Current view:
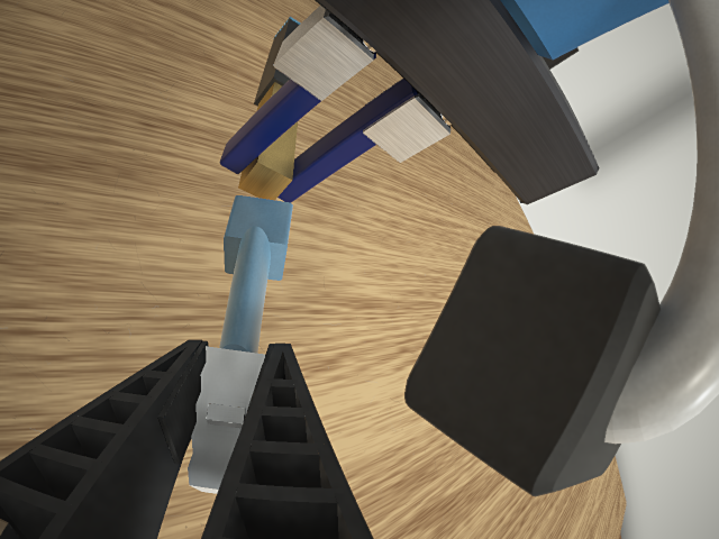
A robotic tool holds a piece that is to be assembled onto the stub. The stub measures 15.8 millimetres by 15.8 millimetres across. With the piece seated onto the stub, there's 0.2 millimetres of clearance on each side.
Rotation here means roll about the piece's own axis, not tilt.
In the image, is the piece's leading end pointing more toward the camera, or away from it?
away

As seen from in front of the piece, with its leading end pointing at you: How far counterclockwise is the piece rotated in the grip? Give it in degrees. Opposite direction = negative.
12.6
